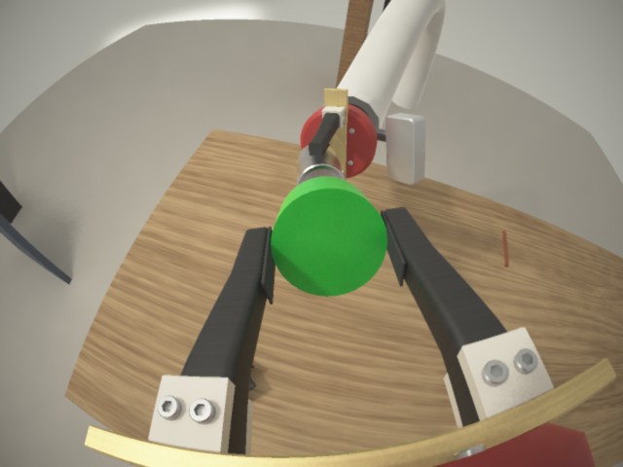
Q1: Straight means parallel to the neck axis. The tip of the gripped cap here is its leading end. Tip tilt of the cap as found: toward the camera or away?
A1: As found, the tip is tilted 7° away from the camera.

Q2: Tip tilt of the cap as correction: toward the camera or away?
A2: As correction, the tip should be tilted 7° toward the camera.

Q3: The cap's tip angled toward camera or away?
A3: away

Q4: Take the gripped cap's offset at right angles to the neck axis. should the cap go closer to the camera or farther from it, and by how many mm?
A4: farther from the camera, 7.6 mm

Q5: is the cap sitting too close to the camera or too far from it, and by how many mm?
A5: too close to the camera, 7.6 mm
